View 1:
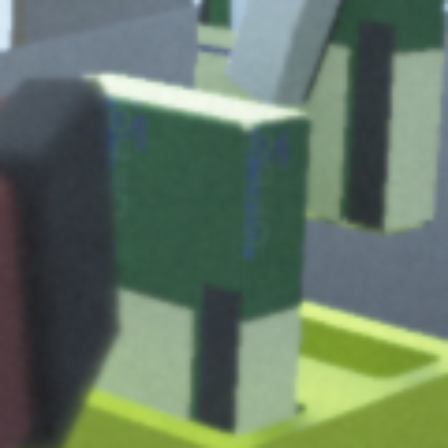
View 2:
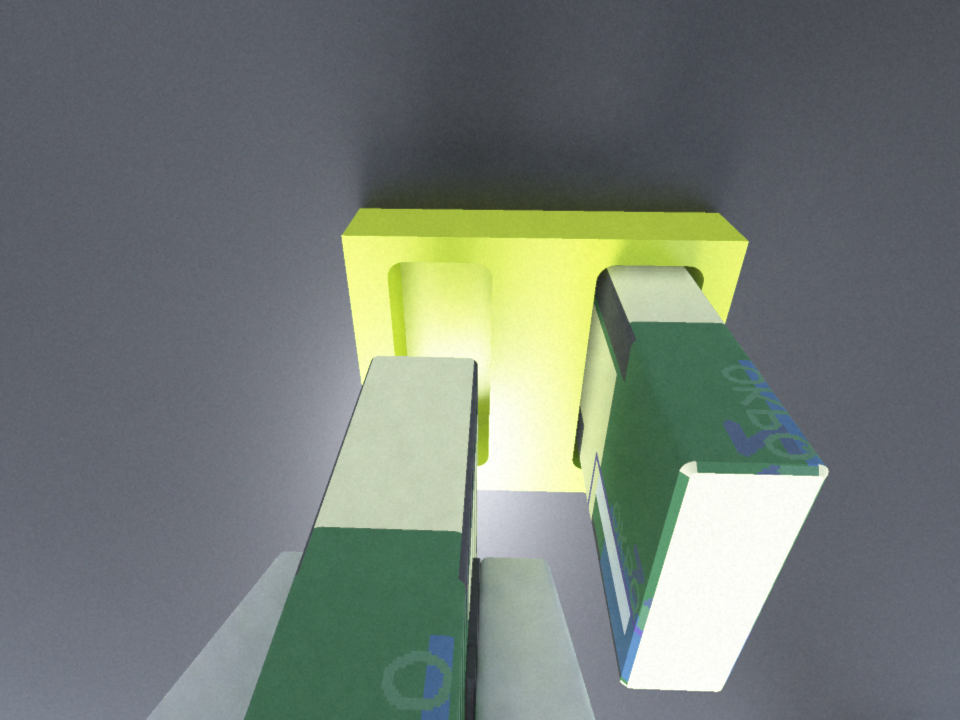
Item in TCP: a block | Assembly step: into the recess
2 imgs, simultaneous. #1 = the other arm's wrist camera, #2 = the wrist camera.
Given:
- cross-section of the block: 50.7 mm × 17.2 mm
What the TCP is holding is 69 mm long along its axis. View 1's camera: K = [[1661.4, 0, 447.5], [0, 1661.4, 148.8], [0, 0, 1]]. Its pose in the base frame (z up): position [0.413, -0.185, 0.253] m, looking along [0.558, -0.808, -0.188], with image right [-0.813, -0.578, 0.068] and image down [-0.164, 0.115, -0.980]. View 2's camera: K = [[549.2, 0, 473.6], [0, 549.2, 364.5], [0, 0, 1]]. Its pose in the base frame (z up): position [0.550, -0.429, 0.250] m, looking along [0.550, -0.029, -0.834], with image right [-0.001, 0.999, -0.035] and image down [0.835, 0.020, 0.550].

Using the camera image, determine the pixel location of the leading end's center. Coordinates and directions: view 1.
[310, 206]
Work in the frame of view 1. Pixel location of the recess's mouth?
[310, 337]
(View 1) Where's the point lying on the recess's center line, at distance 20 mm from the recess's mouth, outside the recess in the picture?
[315, 243]
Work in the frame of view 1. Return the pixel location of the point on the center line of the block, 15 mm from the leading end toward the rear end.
[313, 133]
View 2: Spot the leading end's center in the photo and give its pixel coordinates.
[431, 468]
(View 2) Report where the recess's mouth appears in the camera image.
[443, 376]
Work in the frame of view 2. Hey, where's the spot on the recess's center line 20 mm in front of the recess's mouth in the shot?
[434, 435]
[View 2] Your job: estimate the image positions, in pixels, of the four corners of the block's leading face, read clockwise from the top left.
[377, 357], [472, 359], [472, 554], [399, 552]
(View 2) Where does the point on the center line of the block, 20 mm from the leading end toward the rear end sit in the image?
[417, 561]
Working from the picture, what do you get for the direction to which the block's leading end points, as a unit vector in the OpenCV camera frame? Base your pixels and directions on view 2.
[0.04, -0.56, 0.83]
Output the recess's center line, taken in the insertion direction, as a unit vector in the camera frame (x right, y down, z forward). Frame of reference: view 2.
[0.04, -0.55, 0.83]
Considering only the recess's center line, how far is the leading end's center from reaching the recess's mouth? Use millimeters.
27.2 mm
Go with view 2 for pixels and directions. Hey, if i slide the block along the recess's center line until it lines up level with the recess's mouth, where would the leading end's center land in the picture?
[443, 383]
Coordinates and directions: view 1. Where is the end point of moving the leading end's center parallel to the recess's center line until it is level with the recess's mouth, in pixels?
[303, 335]
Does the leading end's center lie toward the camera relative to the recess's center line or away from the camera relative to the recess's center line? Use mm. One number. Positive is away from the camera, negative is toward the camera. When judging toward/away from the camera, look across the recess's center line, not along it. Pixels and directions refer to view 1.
1.3
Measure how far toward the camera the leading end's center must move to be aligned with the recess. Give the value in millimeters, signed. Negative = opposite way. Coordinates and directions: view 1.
1.3
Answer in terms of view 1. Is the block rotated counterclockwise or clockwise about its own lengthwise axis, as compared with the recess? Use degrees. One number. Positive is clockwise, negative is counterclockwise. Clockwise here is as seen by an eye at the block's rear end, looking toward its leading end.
0.0
